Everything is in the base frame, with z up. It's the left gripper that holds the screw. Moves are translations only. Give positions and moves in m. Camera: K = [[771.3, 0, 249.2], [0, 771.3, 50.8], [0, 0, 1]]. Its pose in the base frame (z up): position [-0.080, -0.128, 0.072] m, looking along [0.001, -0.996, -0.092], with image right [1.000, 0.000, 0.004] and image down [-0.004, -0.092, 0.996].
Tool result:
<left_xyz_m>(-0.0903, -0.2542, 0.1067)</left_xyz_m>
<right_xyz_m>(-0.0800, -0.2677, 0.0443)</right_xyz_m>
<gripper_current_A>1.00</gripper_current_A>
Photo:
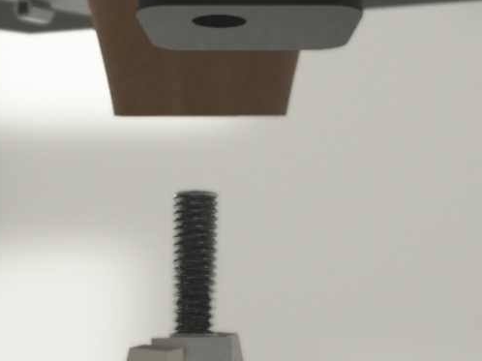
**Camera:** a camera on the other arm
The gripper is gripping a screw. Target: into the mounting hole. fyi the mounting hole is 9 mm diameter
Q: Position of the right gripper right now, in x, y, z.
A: (-0.0800, -0.2677, 0.0443)
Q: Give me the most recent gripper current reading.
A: 1.00 A
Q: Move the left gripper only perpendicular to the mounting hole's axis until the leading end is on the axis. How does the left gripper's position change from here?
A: (0.0041, 0.0108, -0.0013)
